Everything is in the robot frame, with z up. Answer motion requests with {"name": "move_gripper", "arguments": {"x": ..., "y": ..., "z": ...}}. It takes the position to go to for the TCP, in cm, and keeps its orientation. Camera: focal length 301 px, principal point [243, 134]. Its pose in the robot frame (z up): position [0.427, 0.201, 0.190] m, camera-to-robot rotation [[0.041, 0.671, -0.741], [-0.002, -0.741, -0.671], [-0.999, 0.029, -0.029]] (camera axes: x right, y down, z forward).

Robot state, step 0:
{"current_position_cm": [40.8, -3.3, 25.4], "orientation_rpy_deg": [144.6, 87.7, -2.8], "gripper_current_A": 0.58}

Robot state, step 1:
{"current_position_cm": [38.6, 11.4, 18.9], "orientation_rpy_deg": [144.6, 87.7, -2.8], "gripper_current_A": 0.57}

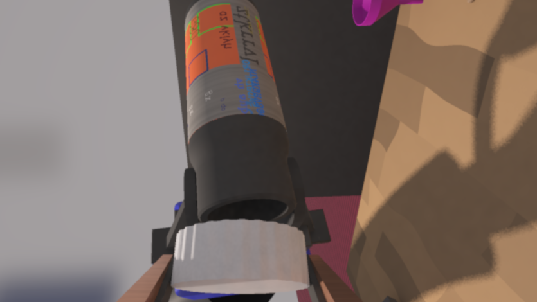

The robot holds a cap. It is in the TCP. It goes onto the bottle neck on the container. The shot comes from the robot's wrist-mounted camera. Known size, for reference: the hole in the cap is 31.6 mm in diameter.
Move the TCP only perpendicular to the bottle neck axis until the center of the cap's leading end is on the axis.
{"name": "move_gripper", "arguments": {"x": 38.5, "y": 11.3, "z": 18.6}}

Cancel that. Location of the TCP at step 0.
[40.8, -3.3, 25.4]

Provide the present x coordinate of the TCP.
38.6 cm
